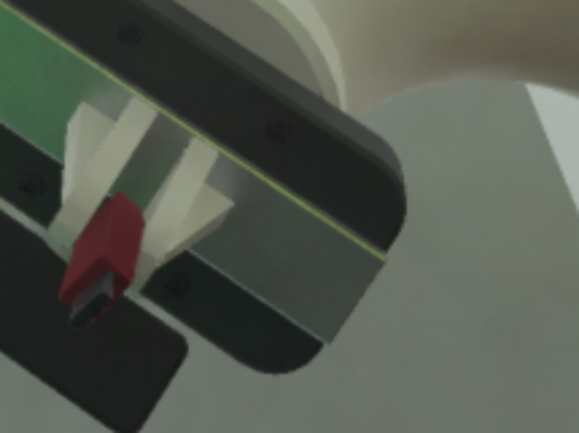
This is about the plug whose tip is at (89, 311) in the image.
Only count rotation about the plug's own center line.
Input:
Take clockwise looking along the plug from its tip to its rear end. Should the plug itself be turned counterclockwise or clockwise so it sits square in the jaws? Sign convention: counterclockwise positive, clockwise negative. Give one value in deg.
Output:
+11.0
